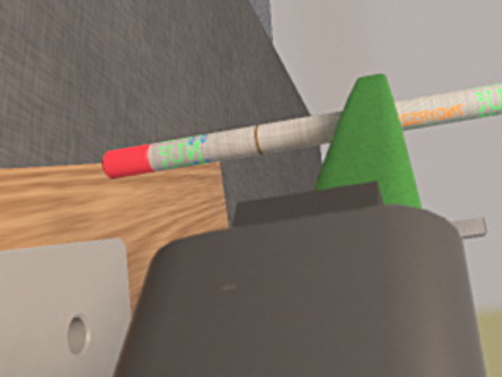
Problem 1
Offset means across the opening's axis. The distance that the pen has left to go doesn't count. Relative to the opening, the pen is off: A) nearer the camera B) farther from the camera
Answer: B
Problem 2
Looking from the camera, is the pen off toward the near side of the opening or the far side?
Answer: Far side
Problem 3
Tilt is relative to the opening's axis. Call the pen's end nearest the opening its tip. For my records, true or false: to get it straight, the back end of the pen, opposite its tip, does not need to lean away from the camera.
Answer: False
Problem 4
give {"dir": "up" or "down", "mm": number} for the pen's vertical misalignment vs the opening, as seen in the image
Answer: {"dir": "up", "mm": 43}
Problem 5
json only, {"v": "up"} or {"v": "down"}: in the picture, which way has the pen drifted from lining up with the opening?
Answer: {"v": "up"}
